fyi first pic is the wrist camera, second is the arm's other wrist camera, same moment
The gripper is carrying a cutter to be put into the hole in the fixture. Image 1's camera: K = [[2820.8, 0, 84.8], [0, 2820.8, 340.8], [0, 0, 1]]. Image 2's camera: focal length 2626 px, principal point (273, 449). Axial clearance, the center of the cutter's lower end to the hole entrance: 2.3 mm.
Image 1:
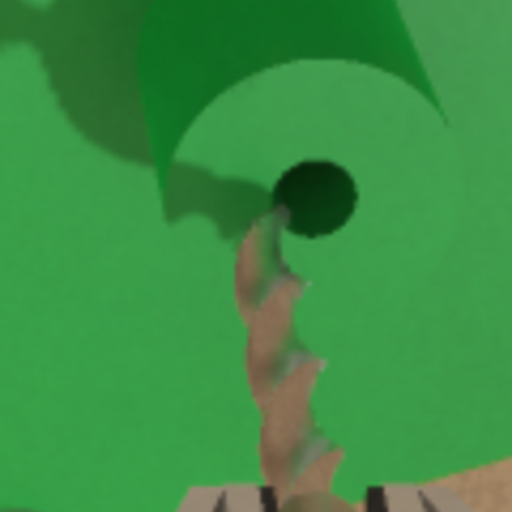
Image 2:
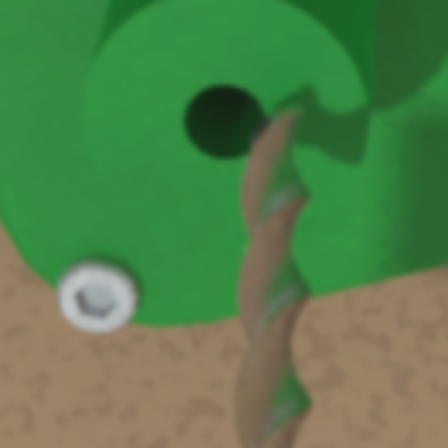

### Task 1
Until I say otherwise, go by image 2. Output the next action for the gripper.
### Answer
Swing the cutter's back end 3° left and 4° towards the camera, pivoting on its leading end. Move the cutter 3.3 mm left and 1.4 mm away from the camera. Then guide it straight in.

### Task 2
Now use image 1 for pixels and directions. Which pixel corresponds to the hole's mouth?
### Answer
(314, 198)

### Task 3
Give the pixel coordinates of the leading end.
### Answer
(261, 232)

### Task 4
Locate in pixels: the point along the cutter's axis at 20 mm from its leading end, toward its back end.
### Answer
(287, 373)

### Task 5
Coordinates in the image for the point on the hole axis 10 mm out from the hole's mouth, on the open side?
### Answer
(337, 274)

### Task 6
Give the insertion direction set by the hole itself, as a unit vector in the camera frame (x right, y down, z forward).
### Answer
[-0.06, -0.47, 0.88]

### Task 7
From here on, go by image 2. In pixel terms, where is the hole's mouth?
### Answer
(225, 122)

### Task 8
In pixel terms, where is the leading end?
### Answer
(277, 126)

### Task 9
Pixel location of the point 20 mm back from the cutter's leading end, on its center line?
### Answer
(275, 305)

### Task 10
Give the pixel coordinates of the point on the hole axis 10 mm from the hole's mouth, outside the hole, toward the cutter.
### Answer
(213, 195)

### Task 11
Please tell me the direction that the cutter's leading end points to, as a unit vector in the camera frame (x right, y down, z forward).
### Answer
[0.01, -0.60, 0.80]

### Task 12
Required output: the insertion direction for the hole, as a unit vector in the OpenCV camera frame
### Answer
[0.06, -0.54, 0.84]

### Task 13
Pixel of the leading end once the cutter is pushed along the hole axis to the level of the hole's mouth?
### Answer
(279, 109)

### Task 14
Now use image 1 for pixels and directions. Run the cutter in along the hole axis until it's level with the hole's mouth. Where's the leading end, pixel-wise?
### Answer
(256, 214)

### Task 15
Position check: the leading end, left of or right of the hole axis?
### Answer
left

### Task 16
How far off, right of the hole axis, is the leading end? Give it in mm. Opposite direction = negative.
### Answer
-3.6
